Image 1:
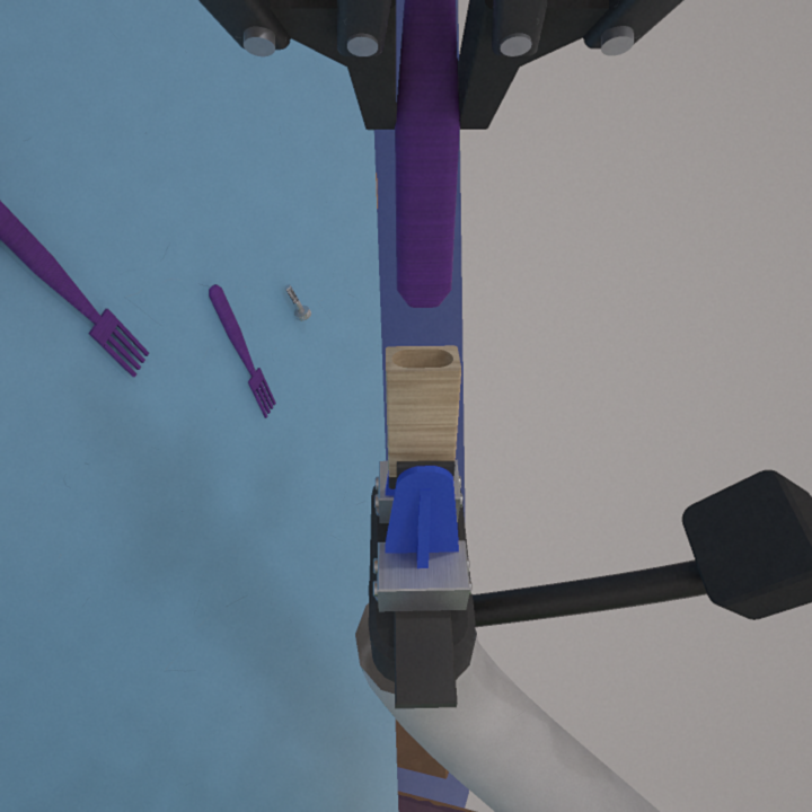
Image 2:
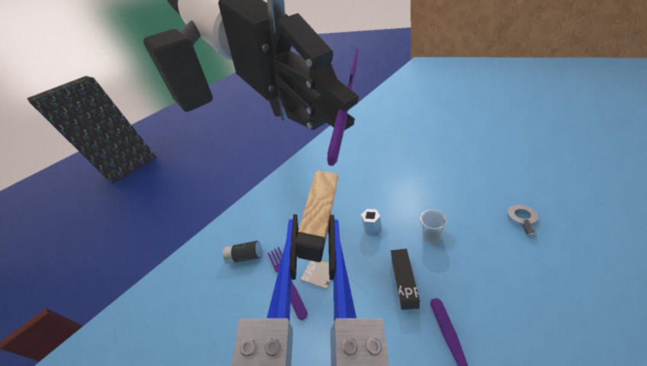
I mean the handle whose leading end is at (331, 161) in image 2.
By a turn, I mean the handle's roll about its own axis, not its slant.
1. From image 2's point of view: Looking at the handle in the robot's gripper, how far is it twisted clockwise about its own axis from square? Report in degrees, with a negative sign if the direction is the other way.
0
